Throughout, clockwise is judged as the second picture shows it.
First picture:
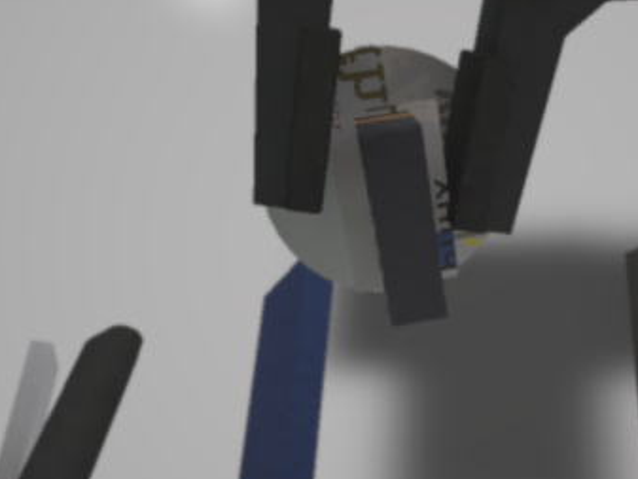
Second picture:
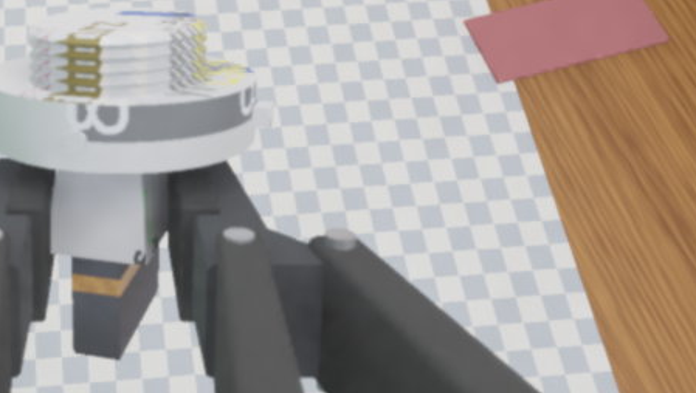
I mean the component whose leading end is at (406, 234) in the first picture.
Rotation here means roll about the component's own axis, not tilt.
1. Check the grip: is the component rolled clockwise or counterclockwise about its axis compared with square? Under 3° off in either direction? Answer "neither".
Clockwise
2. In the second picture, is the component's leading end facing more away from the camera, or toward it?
Away
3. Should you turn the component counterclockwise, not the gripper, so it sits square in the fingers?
Yes
